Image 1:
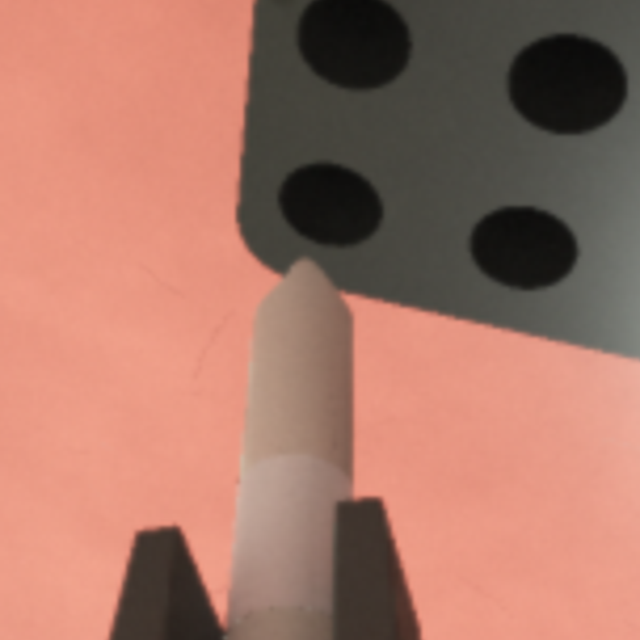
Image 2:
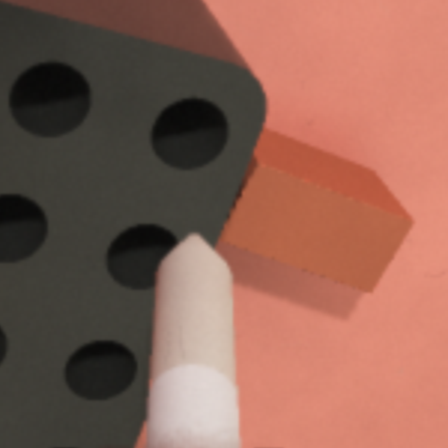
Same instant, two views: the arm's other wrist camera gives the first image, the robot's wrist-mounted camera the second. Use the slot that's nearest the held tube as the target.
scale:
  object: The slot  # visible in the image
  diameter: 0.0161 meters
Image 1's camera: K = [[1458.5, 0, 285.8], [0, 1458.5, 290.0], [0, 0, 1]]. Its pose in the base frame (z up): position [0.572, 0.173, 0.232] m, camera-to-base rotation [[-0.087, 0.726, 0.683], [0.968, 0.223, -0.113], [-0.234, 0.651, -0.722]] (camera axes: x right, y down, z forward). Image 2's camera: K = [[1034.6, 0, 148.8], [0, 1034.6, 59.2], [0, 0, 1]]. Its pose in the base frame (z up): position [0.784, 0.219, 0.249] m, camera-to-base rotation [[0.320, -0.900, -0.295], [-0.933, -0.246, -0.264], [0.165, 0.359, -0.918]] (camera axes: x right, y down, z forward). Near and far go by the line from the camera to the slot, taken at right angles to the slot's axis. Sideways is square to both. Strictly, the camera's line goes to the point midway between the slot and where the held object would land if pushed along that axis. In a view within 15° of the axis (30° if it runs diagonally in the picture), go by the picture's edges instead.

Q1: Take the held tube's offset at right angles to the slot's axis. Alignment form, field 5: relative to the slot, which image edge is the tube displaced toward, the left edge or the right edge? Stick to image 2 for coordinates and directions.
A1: Left edge

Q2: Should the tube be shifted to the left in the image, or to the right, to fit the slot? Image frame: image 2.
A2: It should be shifted to the right.

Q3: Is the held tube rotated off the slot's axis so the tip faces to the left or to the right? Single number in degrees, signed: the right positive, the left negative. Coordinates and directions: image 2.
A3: 12

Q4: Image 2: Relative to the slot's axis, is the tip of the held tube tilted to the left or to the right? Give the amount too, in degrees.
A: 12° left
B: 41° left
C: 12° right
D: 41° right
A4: C

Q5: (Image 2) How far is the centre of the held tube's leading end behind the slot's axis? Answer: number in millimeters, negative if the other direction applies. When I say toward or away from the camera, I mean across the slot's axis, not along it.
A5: 6.8
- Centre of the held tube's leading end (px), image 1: (306, 268)
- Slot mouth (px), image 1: (330, 205)
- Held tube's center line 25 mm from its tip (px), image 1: (300, 395)
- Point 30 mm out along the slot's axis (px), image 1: (283, 341)
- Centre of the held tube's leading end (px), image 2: (194, 241)
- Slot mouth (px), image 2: (190, 134)
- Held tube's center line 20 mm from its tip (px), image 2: (193, 309)
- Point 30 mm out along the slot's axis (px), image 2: (224, 207)
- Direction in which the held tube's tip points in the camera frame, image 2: [0.04, -0.39, 0.92]
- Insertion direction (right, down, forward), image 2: [-0.17, -0.36, 0.92]
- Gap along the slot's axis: 25.8 mm
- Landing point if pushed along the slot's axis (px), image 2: (168, 175)
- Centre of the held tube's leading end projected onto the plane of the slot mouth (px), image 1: (346, 155)

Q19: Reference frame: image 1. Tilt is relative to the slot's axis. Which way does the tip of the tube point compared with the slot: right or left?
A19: Left
